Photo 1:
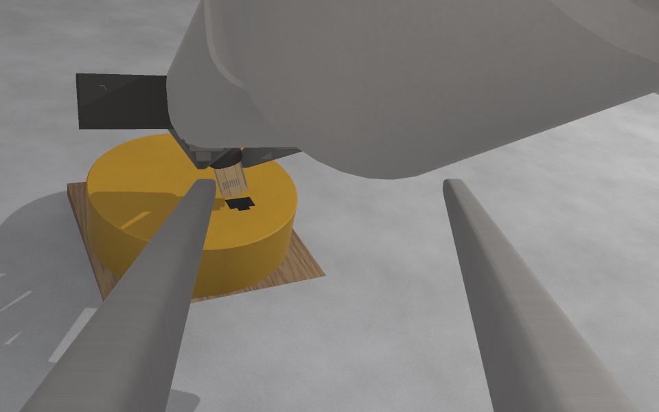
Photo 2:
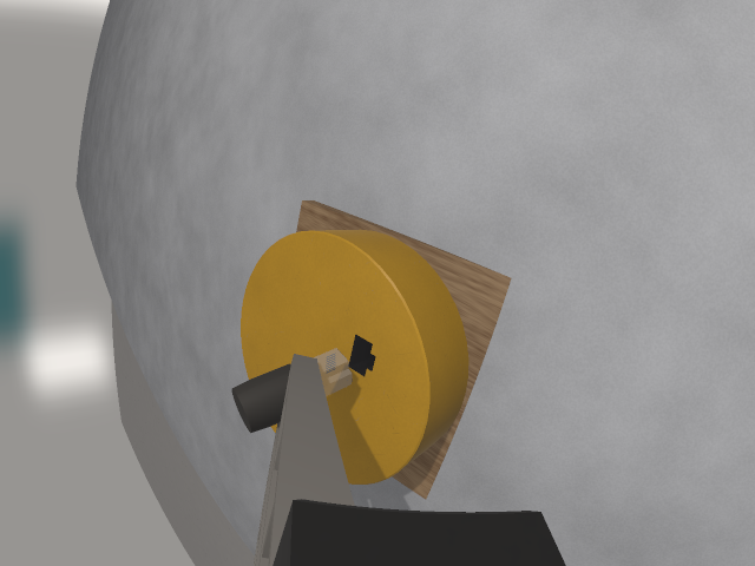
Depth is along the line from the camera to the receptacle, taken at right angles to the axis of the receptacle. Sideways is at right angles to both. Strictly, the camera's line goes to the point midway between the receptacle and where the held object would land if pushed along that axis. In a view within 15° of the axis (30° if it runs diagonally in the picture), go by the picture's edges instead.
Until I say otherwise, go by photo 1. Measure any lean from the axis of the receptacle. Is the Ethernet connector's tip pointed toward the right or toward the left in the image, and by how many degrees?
Toward the right, 20°
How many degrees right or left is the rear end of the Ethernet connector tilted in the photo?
20° left.
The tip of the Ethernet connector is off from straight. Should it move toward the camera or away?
away
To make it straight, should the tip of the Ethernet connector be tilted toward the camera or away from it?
The tip should be tilted 5° away from the camera.
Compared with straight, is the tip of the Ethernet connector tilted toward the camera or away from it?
The tip is tilted 5° toward the camera.
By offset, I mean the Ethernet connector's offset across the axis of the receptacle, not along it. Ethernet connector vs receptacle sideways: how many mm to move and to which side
3.3 mm, right
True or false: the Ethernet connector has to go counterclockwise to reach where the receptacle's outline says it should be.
True.
